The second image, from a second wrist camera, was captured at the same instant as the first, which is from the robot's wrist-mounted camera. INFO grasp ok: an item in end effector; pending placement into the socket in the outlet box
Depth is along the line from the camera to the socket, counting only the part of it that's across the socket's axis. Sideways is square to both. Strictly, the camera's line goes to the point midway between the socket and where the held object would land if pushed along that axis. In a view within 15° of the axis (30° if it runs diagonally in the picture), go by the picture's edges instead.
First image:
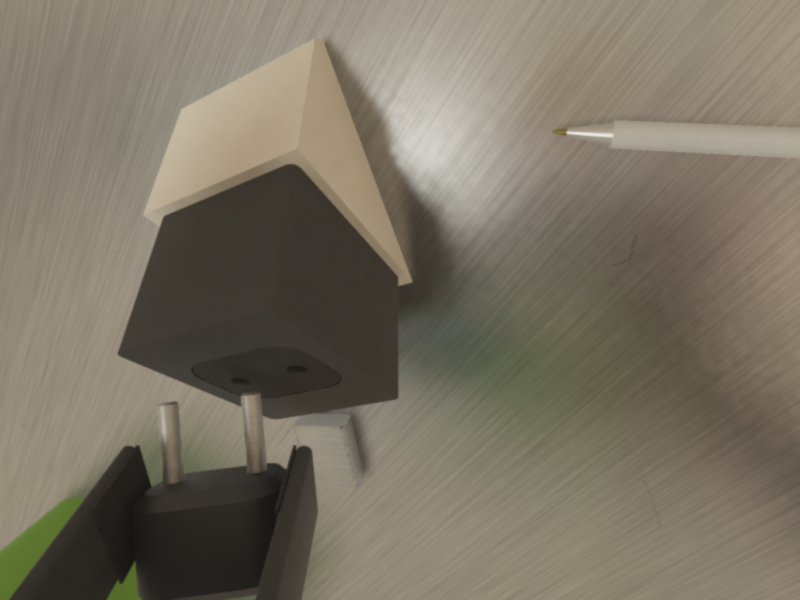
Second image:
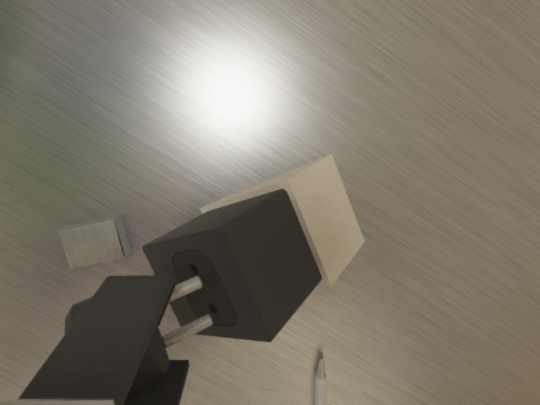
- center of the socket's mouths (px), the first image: [268, 375]
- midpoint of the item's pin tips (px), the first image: [209, 397]
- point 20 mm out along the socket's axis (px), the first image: [256, 451]
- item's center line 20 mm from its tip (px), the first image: [216, 485]
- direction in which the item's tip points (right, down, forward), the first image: [-0.12, -0.99, 0.08]
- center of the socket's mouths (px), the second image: [202, 289]
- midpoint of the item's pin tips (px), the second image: [206, 300]
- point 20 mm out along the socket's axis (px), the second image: [164, 319]
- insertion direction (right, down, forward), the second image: [0.56, -0.36, 0.75]
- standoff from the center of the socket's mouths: 10.9 mm
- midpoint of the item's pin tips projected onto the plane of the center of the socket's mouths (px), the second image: [226, 284]
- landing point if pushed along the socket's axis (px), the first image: [218, 354]

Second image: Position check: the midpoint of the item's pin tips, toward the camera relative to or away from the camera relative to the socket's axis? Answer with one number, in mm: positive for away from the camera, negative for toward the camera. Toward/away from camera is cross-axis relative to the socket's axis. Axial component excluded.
-15.8

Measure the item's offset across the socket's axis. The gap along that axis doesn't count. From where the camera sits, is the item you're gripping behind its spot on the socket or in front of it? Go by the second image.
In front

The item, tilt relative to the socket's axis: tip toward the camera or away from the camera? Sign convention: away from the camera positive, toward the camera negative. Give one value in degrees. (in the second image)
-24

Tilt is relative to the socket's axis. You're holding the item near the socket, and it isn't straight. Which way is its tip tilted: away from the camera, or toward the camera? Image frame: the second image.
toward

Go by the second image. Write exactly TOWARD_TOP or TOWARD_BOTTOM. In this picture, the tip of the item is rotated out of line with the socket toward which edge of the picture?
TOWARD_BOTTOM

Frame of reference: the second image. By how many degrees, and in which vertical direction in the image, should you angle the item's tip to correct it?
15° up

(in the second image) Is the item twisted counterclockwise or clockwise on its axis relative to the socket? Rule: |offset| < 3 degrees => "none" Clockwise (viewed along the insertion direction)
clockwise
